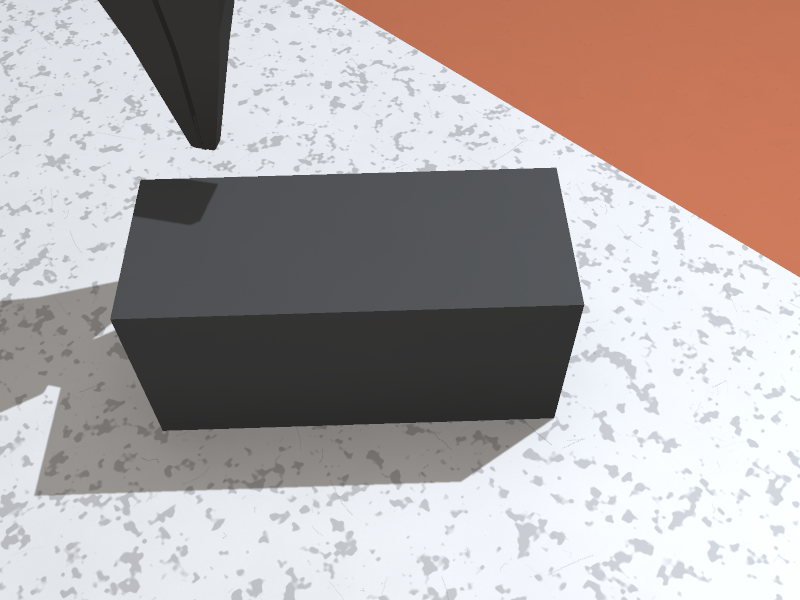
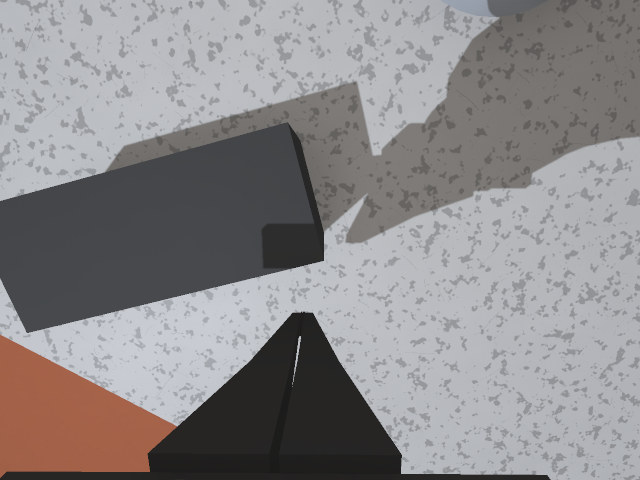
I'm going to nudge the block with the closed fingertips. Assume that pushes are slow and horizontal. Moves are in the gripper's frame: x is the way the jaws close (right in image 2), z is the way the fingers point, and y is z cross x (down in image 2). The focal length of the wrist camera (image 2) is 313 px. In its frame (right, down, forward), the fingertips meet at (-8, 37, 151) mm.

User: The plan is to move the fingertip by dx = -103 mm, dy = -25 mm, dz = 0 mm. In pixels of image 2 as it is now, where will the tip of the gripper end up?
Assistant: (81, 267)

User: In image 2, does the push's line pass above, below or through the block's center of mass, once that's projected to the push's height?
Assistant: Below it

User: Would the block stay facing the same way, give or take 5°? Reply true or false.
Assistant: false

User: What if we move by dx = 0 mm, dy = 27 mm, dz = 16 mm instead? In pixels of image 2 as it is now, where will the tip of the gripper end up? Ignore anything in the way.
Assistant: (305, 348)

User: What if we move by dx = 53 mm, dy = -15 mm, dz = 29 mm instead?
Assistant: (400, 268)

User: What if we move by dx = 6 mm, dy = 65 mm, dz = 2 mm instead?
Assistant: (315, 428)

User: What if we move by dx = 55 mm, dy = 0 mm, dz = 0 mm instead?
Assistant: (416, 316)

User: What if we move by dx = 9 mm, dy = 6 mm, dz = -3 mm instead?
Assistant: (321, 329)

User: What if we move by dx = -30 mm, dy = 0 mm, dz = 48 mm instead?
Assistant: (260, 282)

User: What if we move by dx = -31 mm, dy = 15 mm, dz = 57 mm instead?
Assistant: (262, 299)

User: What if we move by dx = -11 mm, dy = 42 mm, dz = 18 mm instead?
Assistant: (286, 370)
